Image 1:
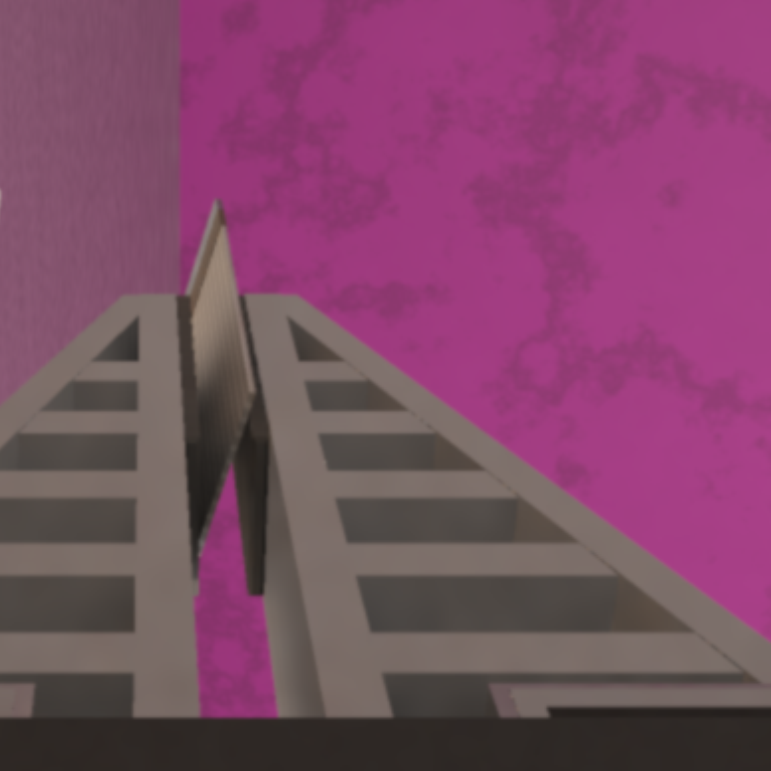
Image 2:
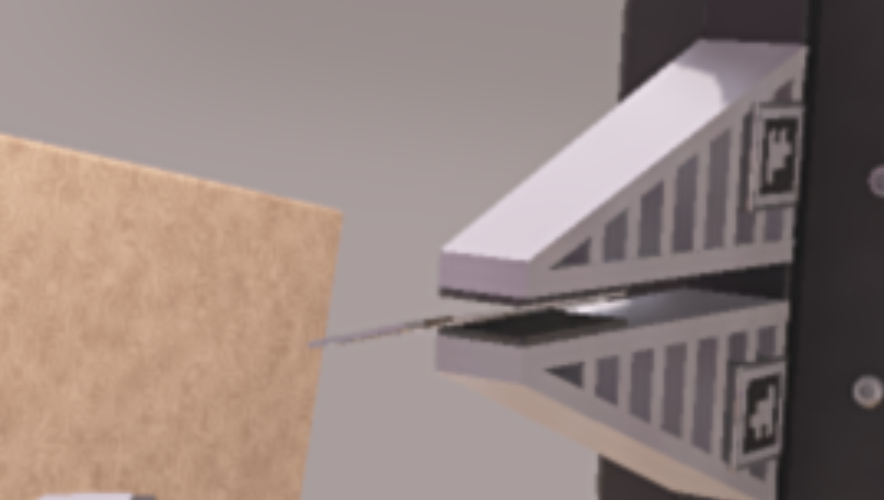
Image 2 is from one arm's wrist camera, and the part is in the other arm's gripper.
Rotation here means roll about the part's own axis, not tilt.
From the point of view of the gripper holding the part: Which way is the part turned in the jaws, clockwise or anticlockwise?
clockwise

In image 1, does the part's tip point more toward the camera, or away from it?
away

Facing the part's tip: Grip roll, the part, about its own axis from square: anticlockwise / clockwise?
anticlockwise

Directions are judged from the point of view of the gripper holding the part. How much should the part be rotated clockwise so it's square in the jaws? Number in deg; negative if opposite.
-15.9

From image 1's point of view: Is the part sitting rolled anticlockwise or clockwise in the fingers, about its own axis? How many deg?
clockwise, 15.9°
